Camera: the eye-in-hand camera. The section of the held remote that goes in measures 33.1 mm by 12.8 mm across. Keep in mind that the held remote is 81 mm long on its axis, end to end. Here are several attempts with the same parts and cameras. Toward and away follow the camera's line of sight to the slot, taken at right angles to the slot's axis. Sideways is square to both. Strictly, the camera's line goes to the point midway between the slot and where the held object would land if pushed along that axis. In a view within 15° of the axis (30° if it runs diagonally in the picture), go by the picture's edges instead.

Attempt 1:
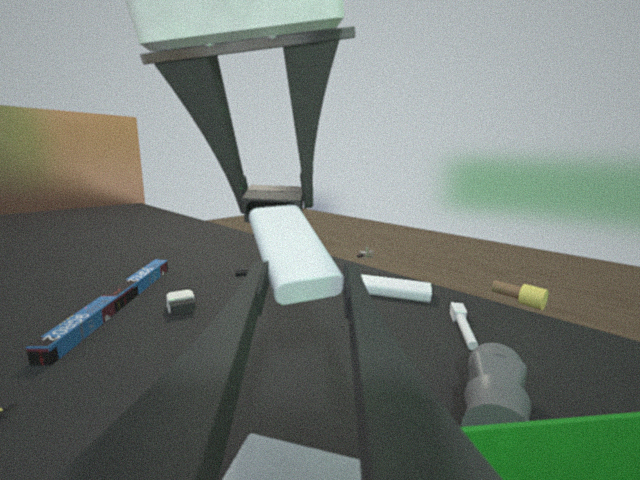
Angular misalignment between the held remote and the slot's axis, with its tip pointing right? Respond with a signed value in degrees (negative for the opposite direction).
-18
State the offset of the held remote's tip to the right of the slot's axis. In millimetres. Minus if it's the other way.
2.7
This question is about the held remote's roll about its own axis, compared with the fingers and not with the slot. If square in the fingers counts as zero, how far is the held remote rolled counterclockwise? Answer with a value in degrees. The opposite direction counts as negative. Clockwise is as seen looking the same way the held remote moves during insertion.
0
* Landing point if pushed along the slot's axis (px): (276, 212)
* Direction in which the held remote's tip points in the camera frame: [-0.31, -0.47, 0.83]

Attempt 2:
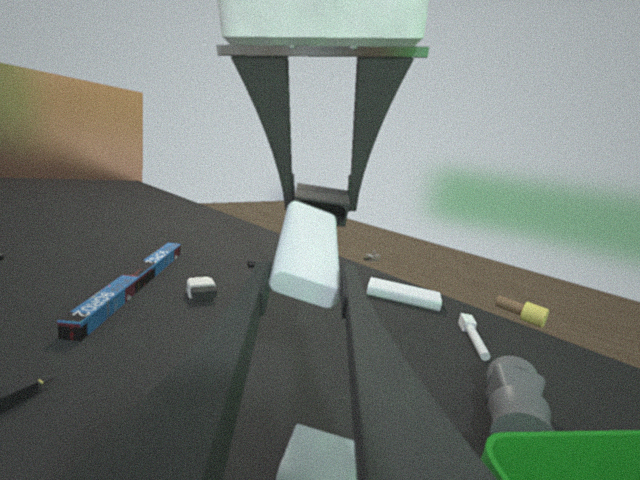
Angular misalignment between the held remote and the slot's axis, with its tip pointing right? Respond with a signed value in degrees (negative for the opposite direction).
0
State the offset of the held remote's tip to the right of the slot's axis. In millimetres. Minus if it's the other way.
-6.0
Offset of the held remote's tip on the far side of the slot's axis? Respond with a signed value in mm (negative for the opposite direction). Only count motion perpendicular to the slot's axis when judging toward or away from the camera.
-0.5
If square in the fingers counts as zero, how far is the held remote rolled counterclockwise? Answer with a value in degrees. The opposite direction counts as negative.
-20
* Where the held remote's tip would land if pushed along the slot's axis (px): (311, 210)
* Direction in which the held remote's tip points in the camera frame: [0.01, -0.47, 0.88]
